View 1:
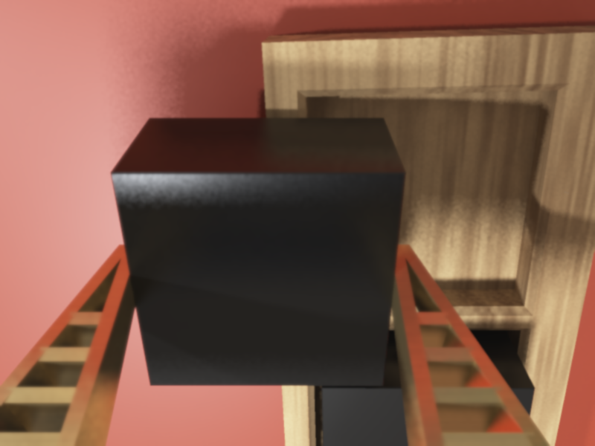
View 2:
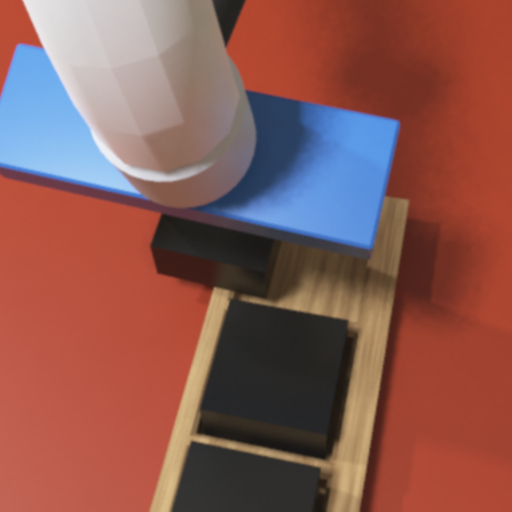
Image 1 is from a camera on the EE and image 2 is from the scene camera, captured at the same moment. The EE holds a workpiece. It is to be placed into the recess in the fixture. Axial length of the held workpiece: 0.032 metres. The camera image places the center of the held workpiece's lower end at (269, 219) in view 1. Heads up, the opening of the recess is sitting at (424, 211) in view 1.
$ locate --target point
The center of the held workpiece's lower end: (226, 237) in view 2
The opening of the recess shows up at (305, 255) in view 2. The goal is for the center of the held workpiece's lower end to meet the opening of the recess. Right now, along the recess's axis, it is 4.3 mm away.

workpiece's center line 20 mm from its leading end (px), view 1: (265, 261)
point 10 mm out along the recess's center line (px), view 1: (430, 227)
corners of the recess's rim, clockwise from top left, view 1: (305, 98), (560, 91), (526, 309), (311, 310)
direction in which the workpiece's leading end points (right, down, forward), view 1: [0.00, -0.50, 0.87]
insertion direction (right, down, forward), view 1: [0.05, -0.41, 0.91]
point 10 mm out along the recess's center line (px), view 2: (306, 245)
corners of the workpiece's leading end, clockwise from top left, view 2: (189, 179), (293, 202), (266, 299), (157, 273)
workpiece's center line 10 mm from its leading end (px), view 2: (225, 228)
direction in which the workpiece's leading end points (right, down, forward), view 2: [0.02, 0.49, 0.87]
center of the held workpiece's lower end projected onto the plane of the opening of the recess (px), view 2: (227, 242)
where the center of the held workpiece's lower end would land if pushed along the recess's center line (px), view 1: (271, 213)
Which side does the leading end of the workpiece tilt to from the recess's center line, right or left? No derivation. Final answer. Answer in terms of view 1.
left
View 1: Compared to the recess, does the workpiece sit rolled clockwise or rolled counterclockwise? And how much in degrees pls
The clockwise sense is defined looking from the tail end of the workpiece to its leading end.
2° clockwise
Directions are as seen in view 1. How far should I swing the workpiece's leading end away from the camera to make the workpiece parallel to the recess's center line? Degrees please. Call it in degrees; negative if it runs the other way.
6
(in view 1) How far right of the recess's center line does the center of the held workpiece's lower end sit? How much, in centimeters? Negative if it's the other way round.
-4.07
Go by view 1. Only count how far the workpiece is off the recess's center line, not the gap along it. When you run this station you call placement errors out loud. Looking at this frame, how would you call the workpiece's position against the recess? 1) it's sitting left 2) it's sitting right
1
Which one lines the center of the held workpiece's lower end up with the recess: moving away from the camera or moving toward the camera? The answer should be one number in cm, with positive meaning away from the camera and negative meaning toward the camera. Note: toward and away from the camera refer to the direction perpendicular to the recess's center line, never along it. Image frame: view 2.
-1.09
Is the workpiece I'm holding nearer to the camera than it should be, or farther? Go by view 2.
It's farther than it should be.
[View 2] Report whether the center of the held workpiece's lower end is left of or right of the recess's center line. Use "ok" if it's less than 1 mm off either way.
left
